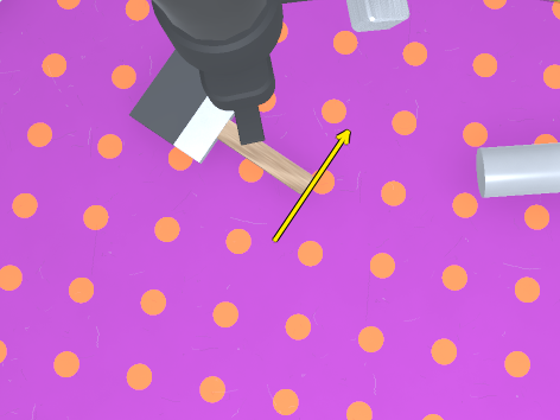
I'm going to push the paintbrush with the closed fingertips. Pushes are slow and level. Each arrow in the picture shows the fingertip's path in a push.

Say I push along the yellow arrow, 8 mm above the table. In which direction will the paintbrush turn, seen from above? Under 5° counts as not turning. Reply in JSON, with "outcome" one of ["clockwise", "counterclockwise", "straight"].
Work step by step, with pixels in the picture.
The push goes from [275, 239] to [347, 132].
In the picture, it goes mostly up.
The center of mass is at [212, 122].
The push's line passes right of the center of mass.
Pushing up, right of the center of mass, turns it counterclockwise.
Answer: {"outcome": "counterclockwise"}
